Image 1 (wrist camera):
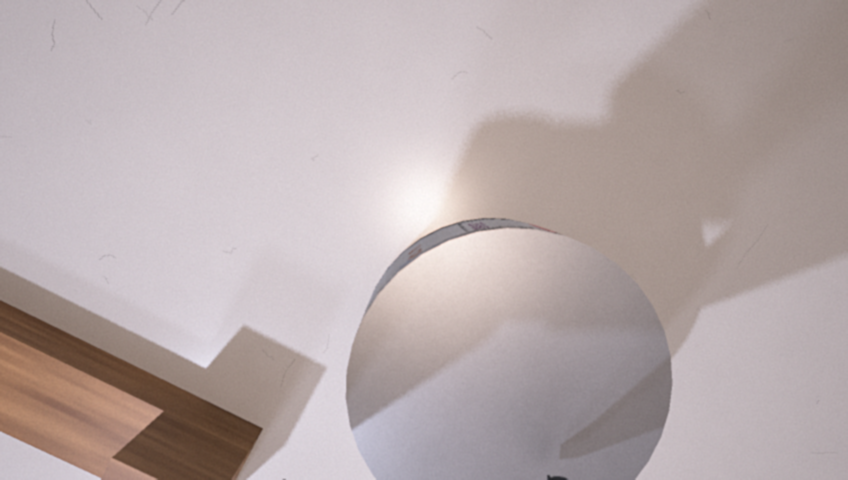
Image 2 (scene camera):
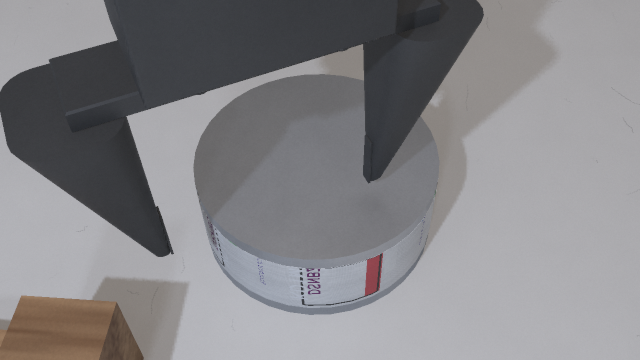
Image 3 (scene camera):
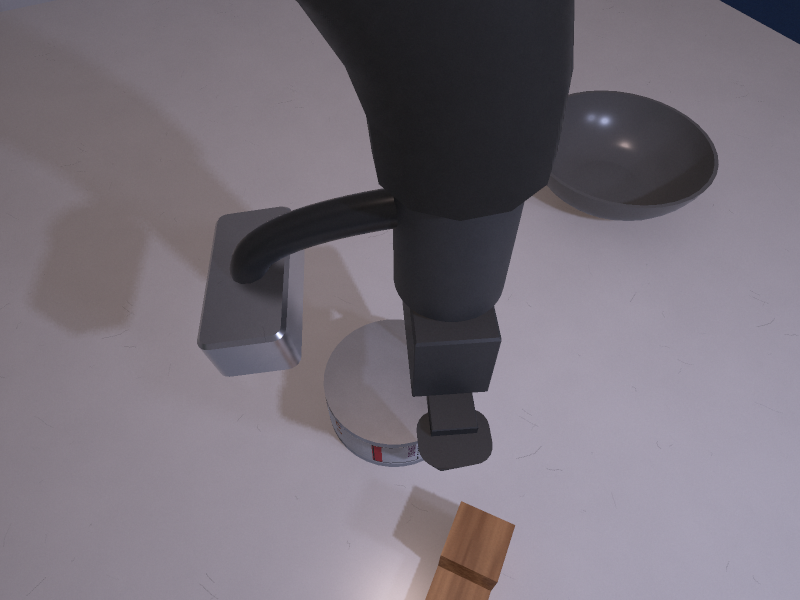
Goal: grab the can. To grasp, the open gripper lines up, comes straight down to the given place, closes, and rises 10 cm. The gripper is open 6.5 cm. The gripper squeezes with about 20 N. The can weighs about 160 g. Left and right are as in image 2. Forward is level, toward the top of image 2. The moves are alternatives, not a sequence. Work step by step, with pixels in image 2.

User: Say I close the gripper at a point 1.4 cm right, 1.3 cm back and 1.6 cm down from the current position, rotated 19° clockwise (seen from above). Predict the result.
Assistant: Open fingertips: (214, 284) and (417, 268)
Their height above the table: 2.5 cm
Way in: clear.
The fingers overlap it by 1.0 cm from their tips.
They only catch its edge, so the first finger pushes it aside.
Answer: A finger catches its edge, and pushes it aside.

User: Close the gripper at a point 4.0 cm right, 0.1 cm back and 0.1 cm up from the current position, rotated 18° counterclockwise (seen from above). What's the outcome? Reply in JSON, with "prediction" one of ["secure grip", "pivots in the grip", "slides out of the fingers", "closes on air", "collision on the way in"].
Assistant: Open fingertips: (321, 271) and (468, 158)
Their height above the table: 4.2 cm
Way in: clear.
Between the pads: nothing. They close 0.7 cm short of it.
Answer: {"prediction": "closes on air"}
